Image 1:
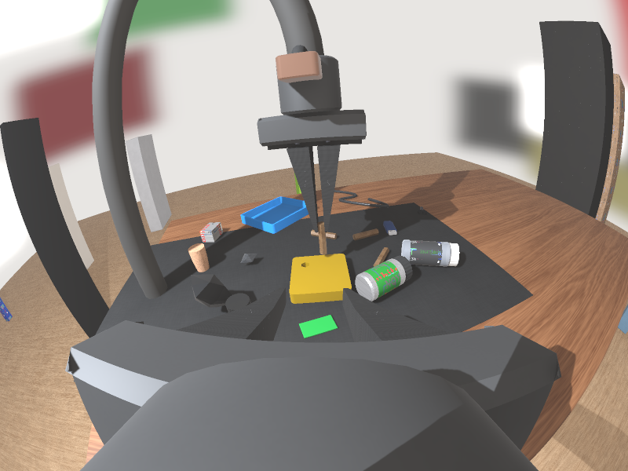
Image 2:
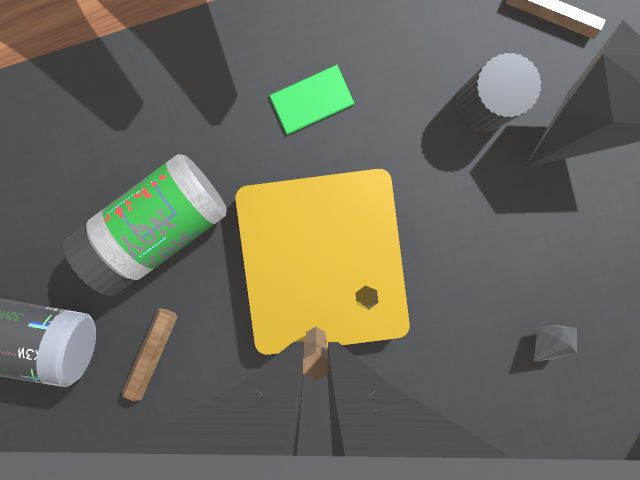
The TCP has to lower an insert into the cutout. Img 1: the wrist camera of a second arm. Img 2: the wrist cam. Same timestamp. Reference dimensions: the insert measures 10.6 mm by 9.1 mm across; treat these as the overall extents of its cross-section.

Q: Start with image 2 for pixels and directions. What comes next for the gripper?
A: Roll the insert 8° counterclockwise, as seen from its tail end. Move the insert 24.1 mm right and 17.3 mm toward the top of the picture. Then push it straight in.
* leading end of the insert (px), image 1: (323, 252)
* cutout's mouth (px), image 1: (305, 264)
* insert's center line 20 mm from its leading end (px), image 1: (322, 240)
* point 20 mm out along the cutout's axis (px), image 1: (303, 252)
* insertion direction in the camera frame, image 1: [0.09, 0.88, 0.47]
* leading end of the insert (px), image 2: (315, 337)
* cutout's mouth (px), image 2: (366, 297)
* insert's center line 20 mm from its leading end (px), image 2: (315, 348)
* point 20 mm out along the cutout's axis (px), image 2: (371, 304)
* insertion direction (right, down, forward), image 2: [0.00, -0.03, 1.00]
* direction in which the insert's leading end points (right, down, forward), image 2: [0.00, -0.03, 1.00]
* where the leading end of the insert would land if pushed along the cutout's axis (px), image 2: (316, 334)
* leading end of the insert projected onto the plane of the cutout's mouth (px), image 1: (324, 257)
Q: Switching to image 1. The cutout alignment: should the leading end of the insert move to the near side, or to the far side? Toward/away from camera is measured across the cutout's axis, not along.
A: near side
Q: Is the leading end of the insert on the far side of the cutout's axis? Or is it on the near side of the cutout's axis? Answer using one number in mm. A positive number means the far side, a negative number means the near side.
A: 13.0
